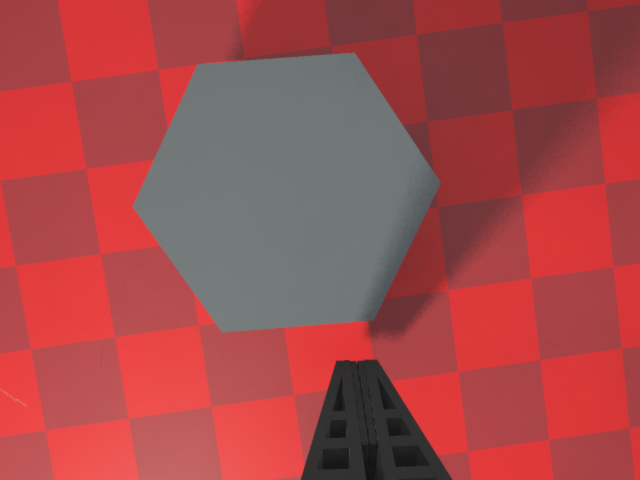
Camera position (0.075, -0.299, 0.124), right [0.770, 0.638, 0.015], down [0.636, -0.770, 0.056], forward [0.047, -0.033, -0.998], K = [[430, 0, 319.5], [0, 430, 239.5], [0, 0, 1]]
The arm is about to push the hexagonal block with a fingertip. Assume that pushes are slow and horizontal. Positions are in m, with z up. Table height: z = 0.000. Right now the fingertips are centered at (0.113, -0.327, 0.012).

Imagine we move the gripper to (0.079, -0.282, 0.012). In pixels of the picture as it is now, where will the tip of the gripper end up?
(367, 172)

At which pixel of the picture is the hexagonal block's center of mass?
(291, 197)

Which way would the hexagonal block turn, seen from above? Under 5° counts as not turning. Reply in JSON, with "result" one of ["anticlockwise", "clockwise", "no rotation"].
{"result": "anticlockwise"}

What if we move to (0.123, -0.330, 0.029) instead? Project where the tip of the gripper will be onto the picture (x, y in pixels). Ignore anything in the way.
(388, 452)

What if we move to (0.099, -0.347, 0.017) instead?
(264, 420)
